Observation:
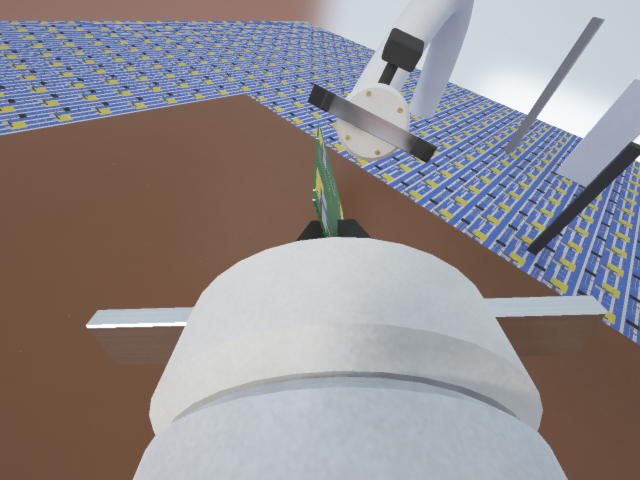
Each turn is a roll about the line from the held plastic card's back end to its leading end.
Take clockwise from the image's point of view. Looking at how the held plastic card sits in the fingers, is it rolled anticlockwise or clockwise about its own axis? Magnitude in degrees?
Anticlockwise, 12 deg
